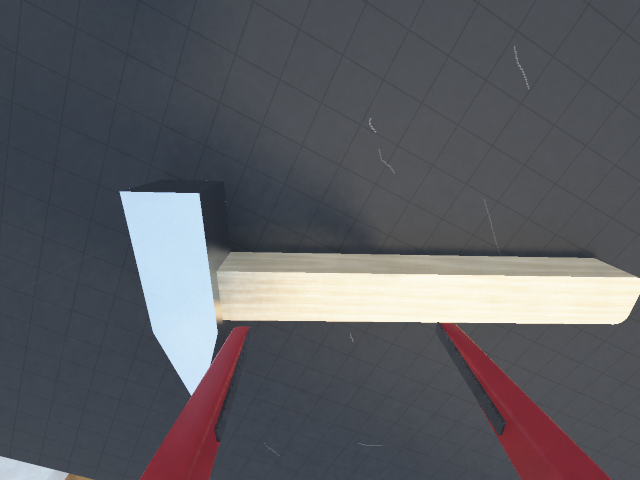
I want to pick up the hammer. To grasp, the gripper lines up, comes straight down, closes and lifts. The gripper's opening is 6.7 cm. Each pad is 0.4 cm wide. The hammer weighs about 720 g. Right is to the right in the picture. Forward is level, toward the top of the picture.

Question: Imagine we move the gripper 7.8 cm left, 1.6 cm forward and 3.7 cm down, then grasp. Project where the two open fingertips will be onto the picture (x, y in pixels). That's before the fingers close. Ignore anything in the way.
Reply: [99, 252] and [243, 250]

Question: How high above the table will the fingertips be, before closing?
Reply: 1.7 cm

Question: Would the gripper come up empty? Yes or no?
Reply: No
